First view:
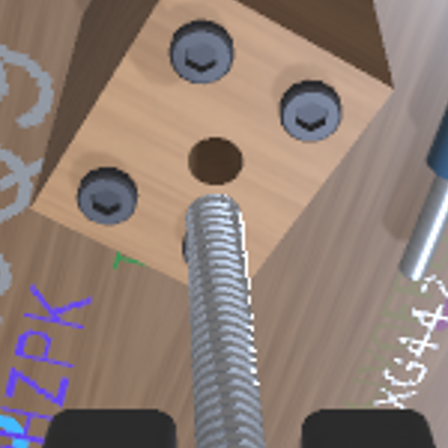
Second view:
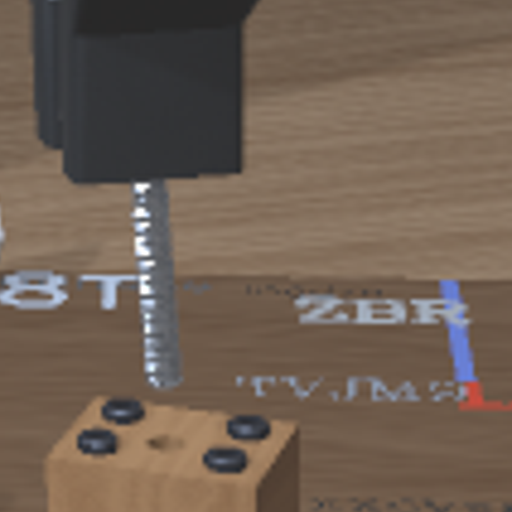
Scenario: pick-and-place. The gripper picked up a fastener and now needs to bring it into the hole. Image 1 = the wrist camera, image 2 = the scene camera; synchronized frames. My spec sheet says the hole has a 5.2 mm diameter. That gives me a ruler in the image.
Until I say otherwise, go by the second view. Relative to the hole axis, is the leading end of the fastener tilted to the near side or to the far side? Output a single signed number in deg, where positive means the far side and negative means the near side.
4.4

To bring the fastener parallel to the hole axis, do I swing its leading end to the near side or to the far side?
Near side

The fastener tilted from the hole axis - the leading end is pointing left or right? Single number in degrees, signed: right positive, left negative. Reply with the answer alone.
3.0
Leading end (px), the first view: [213, 214]
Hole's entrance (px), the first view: [215, 161]
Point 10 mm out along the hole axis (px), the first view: [213, 221]
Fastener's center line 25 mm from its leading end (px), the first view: [229, 431]
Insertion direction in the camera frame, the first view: [0.00, -0.51, 0.86]
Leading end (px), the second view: [164, 381]
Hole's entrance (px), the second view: [166, 443]
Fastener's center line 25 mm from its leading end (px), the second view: [150, 209]
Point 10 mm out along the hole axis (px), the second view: [165, 372]
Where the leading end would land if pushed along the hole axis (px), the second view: [165, 443]
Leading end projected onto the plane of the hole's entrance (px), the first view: [215, 162]

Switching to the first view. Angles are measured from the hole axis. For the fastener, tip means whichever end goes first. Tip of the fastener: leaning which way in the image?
Left
